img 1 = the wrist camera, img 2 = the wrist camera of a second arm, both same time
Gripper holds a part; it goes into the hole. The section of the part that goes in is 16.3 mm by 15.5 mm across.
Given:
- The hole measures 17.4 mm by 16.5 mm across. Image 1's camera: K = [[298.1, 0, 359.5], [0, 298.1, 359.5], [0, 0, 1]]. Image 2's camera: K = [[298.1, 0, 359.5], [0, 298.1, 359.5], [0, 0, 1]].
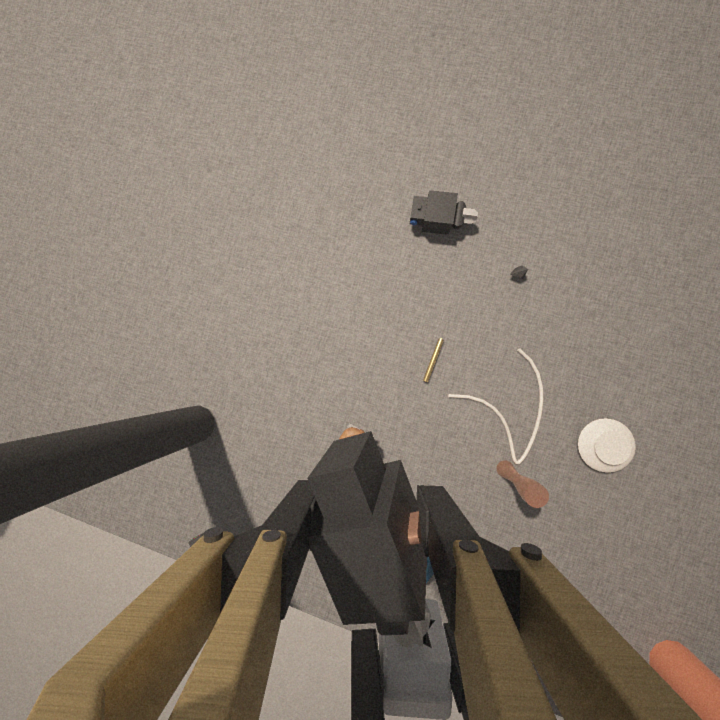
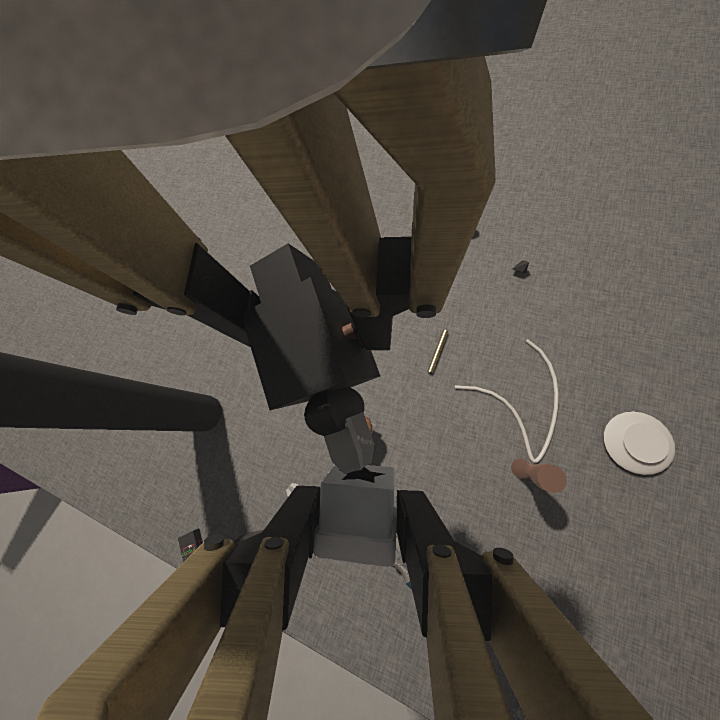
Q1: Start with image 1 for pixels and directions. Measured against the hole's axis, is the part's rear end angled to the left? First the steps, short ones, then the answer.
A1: Tip at [415, 635]
50 mm back along its center line: [371, 524]
If it were straight, that would be at [422, 519]
The difference has a component of 50.5 px to the left
At about 2.72 px/mm, that's 50.5 / 2.72 = 18.6 mm
Its rear end leans asin(18.6 / 50) = 22° that way, so its tip points to the right
Final answer: Yes

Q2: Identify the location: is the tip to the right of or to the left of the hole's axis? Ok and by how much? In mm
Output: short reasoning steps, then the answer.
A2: Tip at [415, 635], hole at [414, 626]
Gap along the axis ≈ 4.3 mm
Pushed straight in, it lands at [415, 644]
Its miss has a component of 2.0 px to the right
Scale that way ≈ 2.57 px/mm
Offset = 2.0 / 2.57 = 0.8 mm
Final answer: 0.8 mm right

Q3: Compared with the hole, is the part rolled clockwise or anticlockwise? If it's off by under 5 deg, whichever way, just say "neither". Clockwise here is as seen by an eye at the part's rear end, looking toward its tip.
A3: Clockwise

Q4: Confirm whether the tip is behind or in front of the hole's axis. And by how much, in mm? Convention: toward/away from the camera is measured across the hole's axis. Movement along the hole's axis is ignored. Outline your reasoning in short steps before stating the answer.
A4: Image 1: tip at [415, 635], hole at [414, 626]
Image 2: tip at [357, 468], hole at [361, 474]
Let g be the gap along the axis, d the offset away from image 1's camera, and s the offset to the right in image 1
s ≈ 0.8 mm
In image 1 it looks -2.5 mm out along the axis: 0.65 g + 0.76 d = -2.5
In image 2 it looks 2.0 mm out along the axis: 0.95 g + 0.29 d - 0.09 s = 2.0
Solving: g = 4.3 mm, d = -7.0 mm
Final answer: 7.0 mm in front
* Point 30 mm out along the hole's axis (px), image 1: [417, 562]
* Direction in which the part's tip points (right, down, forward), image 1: [0.35, 0.93, 0.10]
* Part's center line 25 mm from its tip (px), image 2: [335, 401]
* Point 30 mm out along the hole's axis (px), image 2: [364, 394]
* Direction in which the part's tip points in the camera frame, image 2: [0.33, 0.94, -0.13]
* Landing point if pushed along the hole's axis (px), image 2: [356, 480]

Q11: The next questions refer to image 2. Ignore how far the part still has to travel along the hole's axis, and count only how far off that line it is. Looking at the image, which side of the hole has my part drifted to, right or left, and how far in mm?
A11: Left, 1.5 mm

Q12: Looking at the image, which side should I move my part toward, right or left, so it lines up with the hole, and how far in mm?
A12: Right, 1.5 mm
